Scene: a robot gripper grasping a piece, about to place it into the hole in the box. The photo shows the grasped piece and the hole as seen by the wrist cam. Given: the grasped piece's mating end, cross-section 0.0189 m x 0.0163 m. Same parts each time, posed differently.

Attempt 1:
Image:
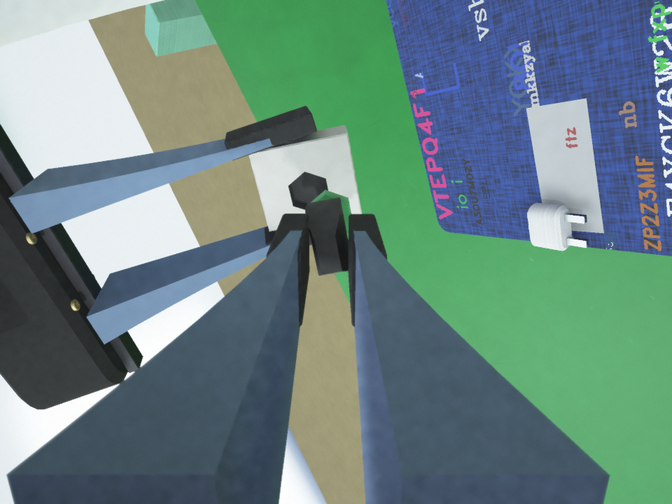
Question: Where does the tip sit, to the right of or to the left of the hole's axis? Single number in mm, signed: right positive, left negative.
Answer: 7.9
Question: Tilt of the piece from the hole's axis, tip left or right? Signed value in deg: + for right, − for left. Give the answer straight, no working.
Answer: 3

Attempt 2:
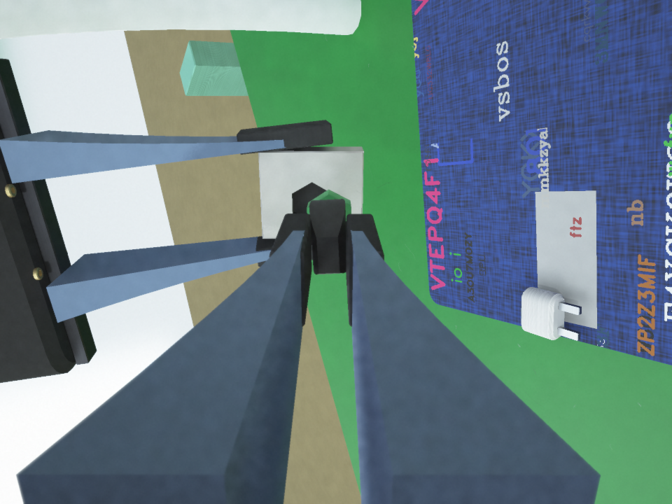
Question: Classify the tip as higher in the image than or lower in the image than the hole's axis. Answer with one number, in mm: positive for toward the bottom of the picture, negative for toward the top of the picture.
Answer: 0.2
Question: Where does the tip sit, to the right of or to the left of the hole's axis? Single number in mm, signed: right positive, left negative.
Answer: 7.5
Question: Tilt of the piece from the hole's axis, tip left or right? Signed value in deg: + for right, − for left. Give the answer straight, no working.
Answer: 0

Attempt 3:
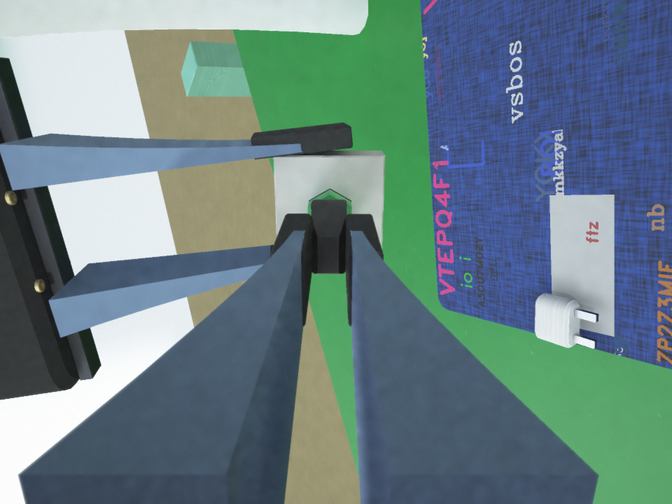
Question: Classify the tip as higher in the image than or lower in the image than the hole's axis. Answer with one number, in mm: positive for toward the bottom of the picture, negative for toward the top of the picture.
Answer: 0.0
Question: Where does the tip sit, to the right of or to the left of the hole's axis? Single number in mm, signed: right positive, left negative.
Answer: 0.0
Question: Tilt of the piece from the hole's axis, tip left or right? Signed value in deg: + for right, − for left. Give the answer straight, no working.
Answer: 0

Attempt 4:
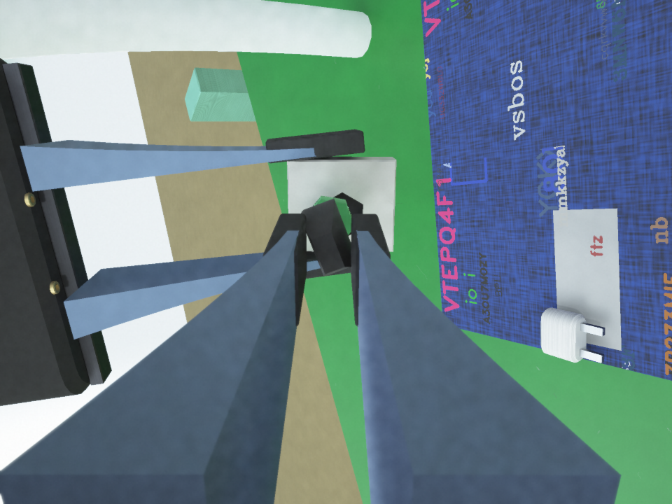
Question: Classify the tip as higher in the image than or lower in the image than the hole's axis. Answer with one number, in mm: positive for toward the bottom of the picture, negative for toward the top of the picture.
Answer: 0.0
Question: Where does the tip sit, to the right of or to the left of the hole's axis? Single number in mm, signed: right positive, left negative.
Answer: -4.8
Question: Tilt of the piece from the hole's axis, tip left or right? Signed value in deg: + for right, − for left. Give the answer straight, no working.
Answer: 0

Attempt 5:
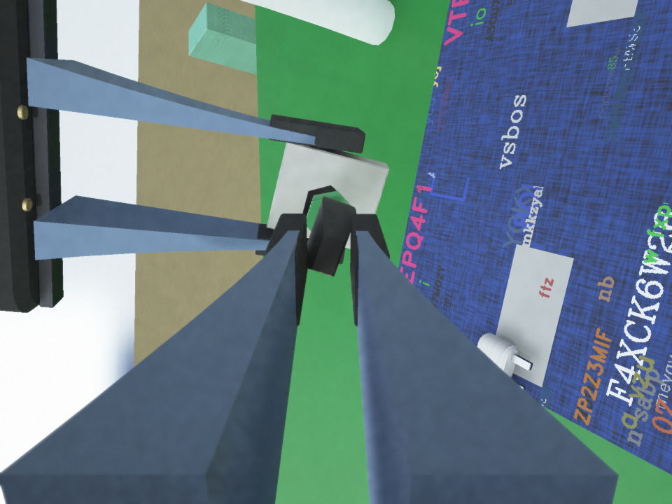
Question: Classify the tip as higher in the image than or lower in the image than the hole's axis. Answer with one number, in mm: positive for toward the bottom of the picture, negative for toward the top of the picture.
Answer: -0.3
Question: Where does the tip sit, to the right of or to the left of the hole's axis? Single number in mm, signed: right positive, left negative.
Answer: 2.1
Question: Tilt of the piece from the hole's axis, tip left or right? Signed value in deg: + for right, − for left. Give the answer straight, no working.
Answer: 0

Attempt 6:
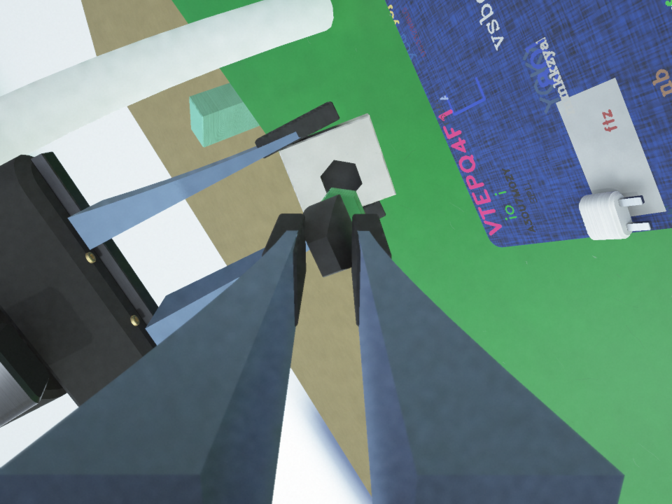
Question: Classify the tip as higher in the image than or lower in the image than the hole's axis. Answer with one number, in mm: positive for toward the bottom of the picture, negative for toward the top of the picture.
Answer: 5.7
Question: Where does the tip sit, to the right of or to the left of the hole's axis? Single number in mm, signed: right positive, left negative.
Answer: -0.3
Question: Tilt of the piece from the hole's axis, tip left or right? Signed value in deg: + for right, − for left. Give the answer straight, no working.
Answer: 6

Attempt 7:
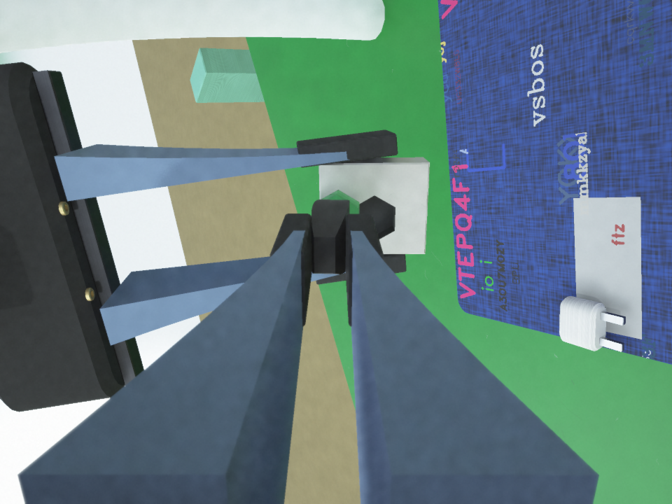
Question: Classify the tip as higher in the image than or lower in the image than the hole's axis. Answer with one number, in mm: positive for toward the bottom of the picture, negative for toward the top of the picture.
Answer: -2.8
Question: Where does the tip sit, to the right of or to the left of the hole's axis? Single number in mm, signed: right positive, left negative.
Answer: -14.1
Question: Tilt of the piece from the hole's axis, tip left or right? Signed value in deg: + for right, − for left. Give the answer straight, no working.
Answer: 4
